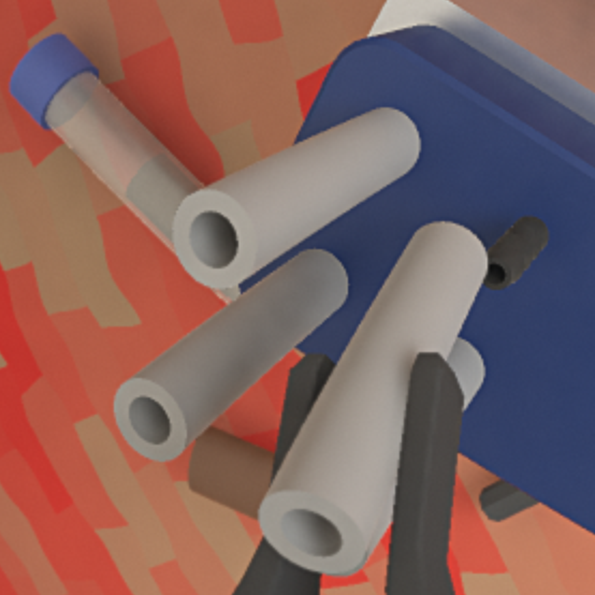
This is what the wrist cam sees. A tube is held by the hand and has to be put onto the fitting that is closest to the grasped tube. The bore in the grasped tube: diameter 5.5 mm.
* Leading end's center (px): (448, 257)
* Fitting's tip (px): (494, 274)
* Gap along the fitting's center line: 1 mm
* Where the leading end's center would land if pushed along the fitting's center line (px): (451, 254)

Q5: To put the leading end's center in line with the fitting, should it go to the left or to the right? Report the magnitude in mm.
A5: 5 mm right

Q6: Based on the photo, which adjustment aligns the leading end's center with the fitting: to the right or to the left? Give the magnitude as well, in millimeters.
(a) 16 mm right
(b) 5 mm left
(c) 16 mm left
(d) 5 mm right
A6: d

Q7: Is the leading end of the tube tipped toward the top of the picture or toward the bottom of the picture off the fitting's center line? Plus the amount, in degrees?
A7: 13 deg up

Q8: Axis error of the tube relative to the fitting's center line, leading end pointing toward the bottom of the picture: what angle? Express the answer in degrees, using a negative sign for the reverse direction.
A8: -13

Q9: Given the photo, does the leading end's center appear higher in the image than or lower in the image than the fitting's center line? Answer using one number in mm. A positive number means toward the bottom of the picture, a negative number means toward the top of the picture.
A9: -3

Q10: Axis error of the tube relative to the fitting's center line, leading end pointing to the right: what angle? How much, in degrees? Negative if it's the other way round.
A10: -1
